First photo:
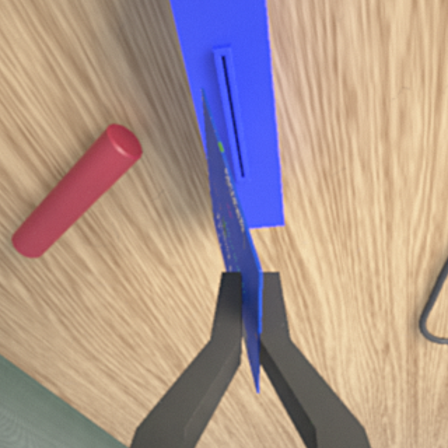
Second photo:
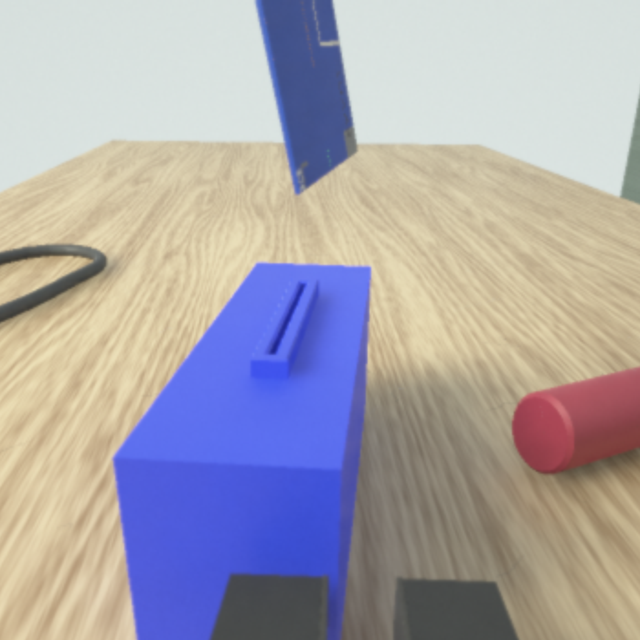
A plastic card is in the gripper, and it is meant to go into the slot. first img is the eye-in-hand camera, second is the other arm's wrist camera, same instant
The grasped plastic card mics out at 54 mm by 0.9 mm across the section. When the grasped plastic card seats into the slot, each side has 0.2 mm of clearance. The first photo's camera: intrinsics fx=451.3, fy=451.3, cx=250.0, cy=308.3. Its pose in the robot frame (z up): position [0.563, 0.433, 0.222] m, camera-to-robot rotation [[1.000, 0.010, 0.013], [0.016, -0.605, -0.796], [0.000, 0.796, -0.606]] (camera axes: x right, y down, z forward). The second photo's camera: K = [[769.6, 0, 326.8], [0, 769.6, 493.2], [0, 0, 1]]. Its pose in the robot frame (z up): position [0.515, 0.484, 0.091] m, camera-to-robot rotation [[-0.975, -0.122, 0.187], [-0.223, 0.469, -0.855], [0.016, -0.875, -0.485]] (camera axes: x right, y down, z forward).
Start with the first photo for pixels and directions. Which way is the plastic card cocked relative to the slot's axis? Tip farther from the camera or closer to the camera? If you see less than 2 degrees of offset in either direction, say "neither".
farther
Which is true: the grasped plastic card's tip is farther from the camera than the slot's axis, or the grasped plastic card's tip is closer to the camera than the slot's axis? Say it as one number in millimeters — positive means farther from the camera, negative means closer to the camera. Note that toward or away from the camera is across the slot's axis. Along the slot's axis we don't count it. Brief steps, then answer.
The first photo: tip at (208, 159), slot at (233, 124)
The second photo: tip at (331, 170), slot at (290, 312)
Let g be the gap along the axis, d the offset away from the first photo's camera, and s the offset to the right in the first photo
s ≈ -9.1 mm
In the first photo it looks 12.9 mm out along the axis: 0.51 g + 0.86 d + 0.04 s = 12.9
In the second photo it looks 26.1 mm out along the axis: 0.96 g + 0.25 d + 0.1 s = 26.1
Solving: g = 28.5 mm, d = -1.5 mm
Answer: -1.5
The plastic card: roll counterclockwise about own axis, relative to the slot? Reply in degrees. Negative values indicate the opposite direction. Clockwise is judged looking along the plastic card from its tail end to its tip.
-7
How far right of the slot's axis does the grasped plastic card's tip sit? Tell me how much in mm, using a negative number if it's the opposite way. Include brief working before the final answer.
Tip at (208, 159), slot at (233, 124)
Gap along the axis ≈ 28.5 mm
Pushed straight in, it lands at (212, 119)
Its miss has a component of 22.0 px left
Scale that way ≈ 2.41 px/mm
Offset = 22.0 / 2.41 = 9.1 mm
Answer: -9.1
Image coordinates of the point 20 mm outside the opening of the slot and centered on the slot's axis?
(232, 152)
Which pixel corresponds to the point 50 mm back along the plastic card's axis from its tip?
(233, 249)
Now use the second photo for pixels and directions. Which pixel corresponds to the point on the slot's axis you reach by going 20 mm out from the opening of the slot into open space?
(289, 212)
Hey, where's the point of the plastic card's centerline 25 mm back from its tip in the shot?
(303, 18)
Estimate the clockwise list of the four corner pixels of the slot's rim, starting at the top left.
(300, 281), (306, 282), (275, 351), (268, 351)
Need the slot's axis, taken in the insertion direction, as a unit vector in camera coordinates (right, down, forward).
[-0.02, 0.87, 0.48]
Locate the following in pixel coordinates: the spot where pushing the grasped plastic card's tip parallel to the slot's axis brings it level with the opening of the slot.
(328, 318)
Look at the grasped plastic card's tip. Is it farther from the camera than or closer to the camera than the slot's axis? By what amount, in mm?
closer, 4.4 mm
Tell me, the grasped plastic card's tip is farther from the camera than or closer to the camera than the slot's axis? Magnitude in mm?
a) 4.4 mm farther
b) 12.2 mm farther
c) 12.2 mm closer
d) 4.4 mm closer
d
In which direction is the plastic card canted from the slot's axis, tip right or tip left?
right
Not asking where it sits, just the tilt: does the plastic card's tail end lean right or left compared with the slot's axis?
left
